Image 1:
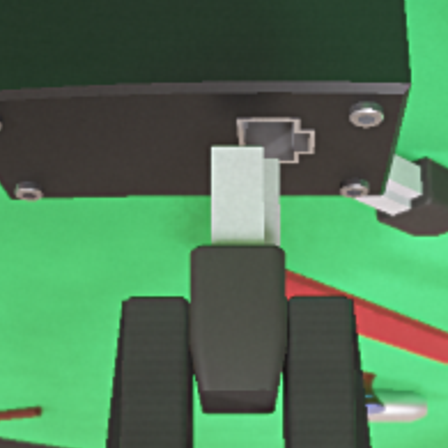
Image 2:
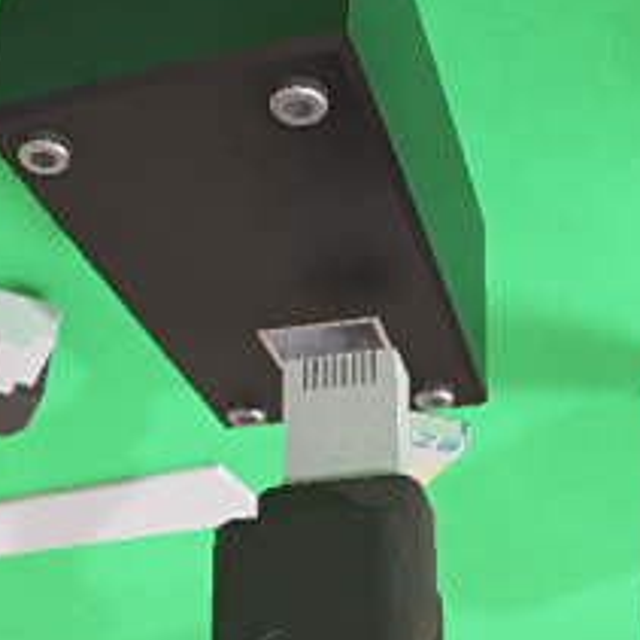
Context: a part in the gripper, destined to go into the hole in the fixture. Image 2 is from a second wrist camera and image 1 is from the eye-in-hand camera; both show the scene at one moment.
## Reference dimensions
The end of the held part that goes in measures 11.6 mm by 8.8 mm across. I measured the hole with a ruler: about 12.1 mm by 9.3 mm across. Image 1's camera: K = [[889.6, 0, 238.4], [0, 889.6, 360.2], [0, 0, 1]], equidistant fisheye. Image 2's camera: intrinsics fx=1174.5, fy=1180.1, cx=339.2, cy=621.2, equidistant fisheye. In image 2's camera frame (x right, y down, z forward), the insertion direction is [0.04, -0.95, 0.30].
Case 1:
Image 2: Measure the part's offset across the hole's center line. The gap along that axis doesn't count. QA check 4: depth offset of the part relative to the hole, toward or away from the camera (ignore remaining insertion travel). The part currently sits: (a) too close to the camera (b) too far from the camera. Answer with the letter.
a
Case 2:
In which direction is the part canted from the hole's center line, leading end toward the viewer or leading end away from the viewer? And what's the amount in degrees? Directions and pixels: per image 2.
Toward, 0.7°
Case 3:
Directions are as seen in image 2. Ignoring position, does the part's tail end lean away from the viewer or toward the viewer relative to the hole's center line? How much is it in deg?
Away, 0.7°
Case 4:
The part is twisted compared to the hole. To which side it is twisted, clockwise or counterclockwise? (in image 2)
Clockwise
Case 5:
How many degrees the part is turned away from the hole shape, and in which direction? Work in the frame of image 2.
2.7° clockwise
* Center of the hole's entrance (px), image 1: (268, 141)
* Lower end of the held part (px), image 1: (237, 166)
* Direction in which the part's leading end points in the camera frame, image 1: [0.00, -0.96, 0.28]
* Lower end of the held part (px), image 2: (346, 367)
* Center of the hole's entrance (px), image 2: (327, 343)
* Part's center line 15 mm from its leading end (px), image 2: (347, 501)
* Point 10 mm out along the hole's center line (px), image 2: (322, 424)
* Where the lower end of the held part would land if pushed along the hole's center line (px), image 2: (348, 320)
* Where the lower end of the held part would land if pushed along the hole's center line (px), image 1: (238, 129)
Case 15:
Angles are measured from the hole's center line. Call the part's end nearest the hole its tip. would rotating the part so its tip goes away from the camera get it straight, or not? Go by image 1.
no
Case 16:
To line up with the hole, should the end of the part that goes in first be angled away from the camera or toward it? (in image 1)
toward
